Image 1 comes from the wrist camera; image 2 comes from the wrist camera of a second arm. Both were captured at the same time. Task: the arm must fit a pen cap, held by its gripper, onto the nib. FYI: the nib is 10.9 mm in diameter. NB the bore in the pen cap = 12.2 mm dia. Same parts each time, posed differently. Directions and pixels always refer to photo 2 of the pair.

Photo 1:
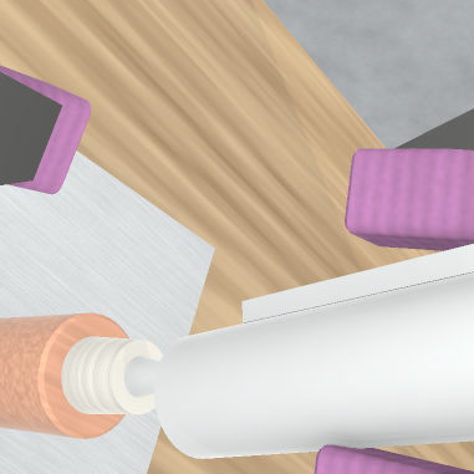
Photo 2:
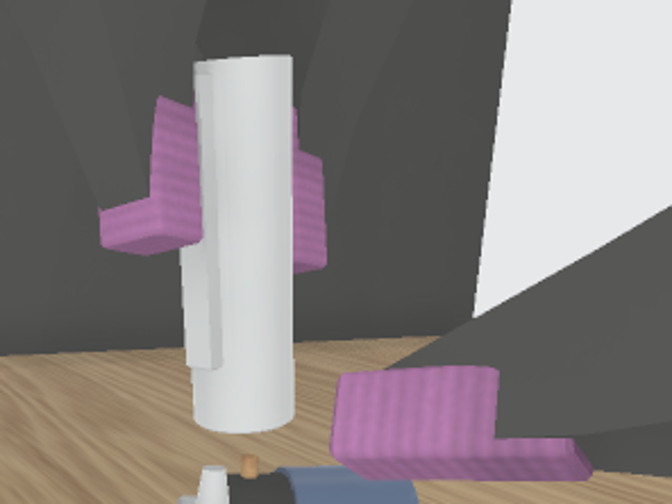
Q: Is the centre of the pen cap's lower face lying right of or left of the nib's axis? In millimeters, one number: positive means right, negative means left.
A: +4
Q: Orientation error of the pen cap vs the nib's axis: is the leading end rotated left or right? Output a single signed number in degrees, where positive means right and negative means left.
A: +4
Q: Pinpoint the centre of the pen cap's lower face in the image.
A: (243, 417)
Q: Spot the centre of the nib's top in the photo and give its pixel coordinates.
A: (214, 468)

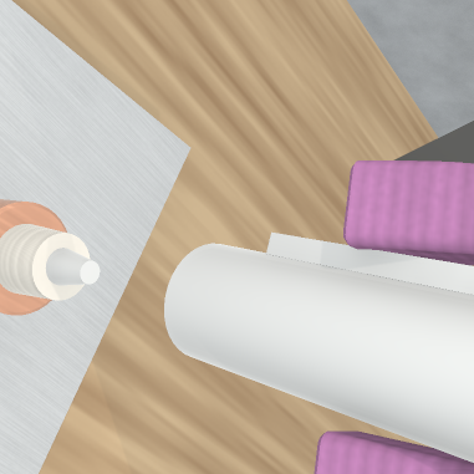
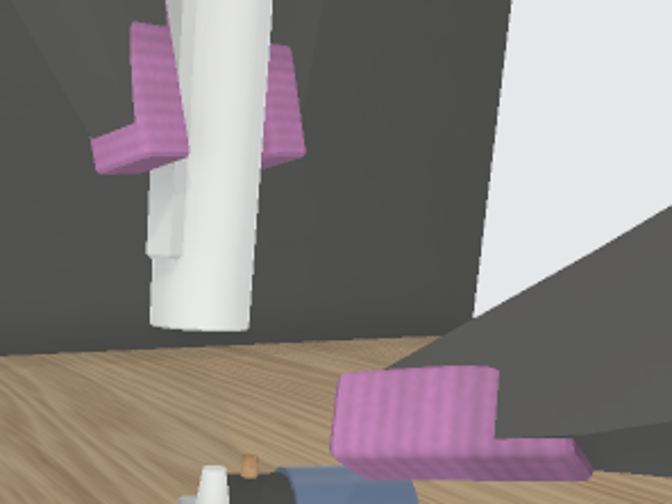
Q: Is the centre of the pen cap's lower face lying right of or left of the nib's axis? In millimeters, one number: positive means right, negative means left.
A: -3
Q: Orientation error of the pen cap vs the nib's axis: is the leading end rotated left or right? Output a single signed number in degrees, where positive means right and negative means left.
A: -1
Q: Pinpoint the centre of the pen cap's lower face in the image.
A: (198, 326)
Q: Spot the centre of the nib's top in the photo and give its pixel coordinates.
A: (214, 468)
